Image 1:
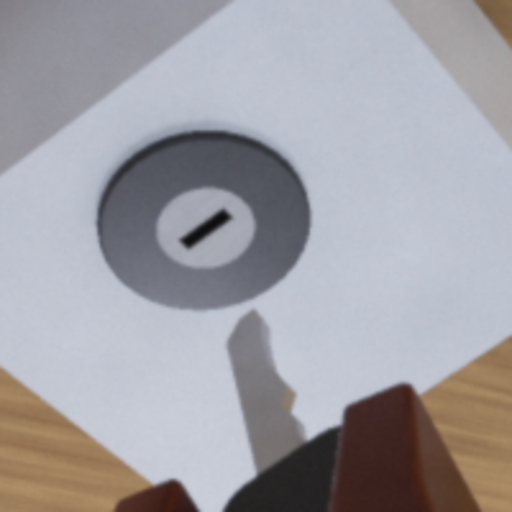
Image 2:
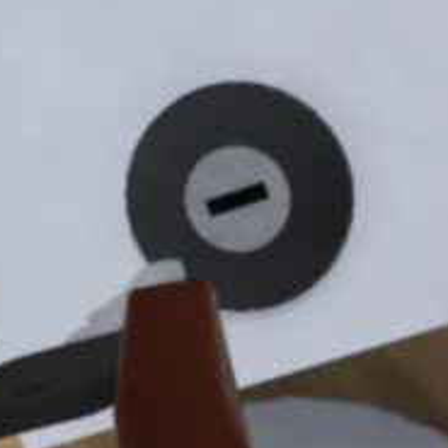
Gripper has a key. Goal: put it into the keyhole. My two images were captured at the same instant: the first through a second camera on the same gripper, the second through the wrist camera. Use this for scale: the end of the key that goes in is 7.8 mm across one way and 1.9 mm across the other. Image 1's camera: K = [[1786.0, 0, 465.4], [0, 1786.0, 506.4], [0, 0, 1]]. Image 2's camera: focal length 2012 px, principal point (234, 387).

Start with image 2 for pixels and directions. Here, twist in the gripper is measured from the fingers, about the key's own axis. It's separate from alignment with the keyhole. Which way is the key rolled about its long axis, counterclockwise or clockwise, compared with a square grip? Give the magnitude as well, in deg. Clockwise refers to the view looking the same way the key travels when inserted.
7.1° counterclockwise

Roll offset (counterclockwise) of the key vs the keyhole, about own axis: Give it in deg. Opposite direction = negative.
-2.1

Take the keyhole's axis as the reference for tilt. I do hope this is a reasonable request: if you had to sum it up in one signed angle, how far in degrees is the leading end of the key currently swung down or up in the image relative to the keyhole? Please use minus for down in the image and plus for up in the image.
+5.4°

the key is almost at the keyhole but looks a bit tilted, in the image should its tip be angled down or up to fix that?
its tip should be angled down.

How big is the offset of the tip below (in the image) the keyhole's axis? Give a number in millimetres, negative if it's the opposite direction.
4.3

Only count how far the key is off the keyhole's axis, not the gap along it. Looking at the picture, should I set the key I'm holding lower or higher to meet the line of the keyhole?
higher

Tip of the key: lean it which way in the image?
Left

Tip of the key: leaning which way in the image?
Right

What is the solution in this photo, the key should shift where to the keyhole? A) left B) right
B

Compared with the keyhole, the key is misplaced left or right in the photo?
Left
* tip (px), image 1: (251, 317)
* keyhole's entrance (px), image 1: (205, 228)
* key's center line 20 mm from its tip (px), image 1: (274, 407)
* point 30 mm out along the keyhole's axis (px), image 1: (231, 365)
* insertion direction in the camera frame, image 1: [-0.21, -0.70, 0.68]
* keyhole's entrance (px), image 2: (237, 199)
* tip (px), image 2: (158, 269)
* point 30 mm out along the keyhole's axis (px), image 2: (192, 238)
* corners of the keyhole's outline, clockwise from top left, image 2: (204, 200), (264, 180), (270, 198), (210, 217)
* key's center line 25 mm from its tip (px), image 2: (99, 334)
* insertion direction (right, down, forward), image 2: [0.18, -0.24, 0.95]
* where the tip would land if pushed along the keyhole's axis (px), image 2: (203, 231)
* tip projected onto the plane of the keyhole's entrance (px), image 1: (226, 195)
